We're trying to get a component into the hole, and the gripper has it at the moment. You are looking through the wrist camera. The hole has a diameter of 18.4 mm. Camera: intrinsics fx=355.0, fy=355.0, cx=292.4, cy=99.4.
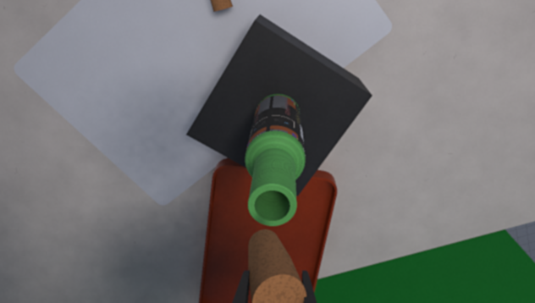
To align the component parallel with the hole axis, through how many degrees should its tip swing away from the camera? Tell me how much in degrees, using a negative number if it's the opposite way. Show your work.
Tip at (263, 244)
30 mm back along its center line: (274, 282)
If it were straight, that would be at (259, 300)
The difference has a component of 15.8 px nearer to the camera
At about 2.13 px/mm, that's 15.8 / 2.13 = 7.4 mm
Its tail end leans asin(7.4 / 30) = 14° that way, so its tip points further from the camera
Answer: -14
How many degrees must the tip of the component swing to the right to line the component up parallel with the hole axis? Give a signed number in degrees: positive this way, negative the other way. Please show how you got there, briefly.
Tip at (263, 244)
30 mm back along its center line: (274, 282)
If it were straight, that would be at (259, 300)
The difference has a component of 14.1 px to the right
At about 2.72 px/mm, that's 14.1 / 2.72 = 5.2 mm
Its tail end leans asin(5.2 / 30) = 10° that way, so its tip points to the left
Answer: 10
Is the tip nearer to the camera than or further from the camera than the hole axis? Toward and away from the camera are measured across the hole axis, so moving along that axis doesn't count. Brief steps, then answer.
Tip at (263, 244), hole at (272, 205)
Gap along the axis ≈ 24.9 mm
Pushed straight in, it lands at (266, 210)
Its miss has a component of 5.3 px further from the camera
Scale that way ≈ 1.66 px/mm
Offset = 5.3 / 1.66 = 3.2 mm
Answer: further
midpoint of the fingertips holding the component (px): (275, 274)
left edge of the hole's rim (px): (254, 204)
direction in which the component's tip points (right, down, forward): [-0.21, -0.07, 0.97]
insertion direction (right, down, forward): [-0.02, -0.31, 0.95]
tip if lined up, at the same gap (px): (270, 238)
